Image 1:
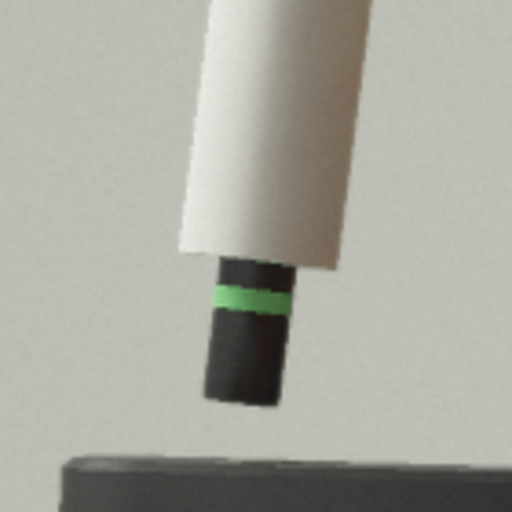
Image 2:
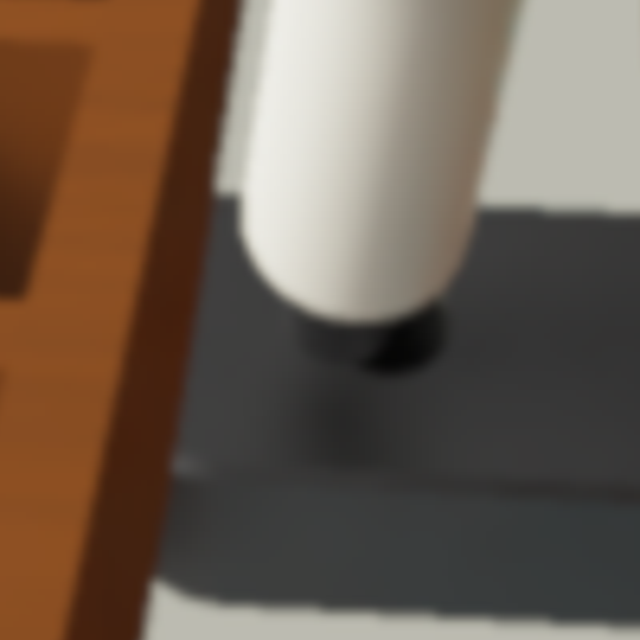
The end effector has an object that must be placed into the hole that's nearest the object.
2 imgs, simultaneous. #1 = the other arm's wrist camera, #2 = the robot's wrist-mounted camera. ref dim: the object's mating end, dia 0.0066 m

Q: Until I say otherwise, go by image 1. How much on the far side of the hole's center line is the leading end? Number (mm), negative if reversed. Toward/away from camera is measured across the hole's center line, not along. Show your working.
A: Image 1: leading end at (240, 402), hole at (282, 462)
Image 2: leading end at (336, 316), hole at (391, 321)
Let g be the gap along the axis, d the offset away from image 1's camera, and s the offset to the right in image 1
s ≈ -3.7 mm
In image 1 it looks 4.9 mm out along the axis: 1.0 g + 0.03 d = 4.9
In image 2 it looks 0.2 mm out along the axis: 0.53 g + 0.84 d + 0.1 s = 0.2
Solving: g = 5.0 mm, d = -2.5 mm
Answer: -2.5

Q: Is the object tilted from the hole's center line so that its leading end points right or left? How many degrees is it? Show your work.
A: Leading end at (240, 402)
30 mm back along its center line: (286, 49)
If it were straight, that would be at (253, 50)
The difference has a component of 33.3 px right
At about 11.87 px/mm, that's 33.3 / 11.87 = 2.8 mm
Its tail end leans asin(2.8 / 30) = 5° that way, so its leading end points left
Answer: Left, 5°

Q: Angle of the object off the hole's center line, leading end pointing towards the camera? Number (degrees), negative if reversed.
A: -4

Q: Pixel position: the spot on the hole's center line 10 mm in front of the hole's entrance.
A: (286, 345)

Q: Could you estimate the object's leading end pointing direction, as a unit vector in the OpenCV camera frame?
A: [-0.13, 0.99, 0.00]

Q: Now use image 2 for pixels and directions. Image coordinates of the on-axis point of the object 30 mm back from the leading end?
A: (391, 40)

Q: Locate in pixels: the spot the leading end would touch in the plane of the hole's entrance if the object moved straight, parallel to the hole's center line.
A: (336, 361)

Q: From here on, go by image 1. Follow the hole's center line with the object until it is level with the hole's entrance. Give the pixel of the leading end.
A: (238, 461)

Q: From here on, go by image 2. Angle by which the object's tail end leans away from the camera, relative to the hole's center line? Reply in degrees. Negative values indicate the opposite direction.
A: -3
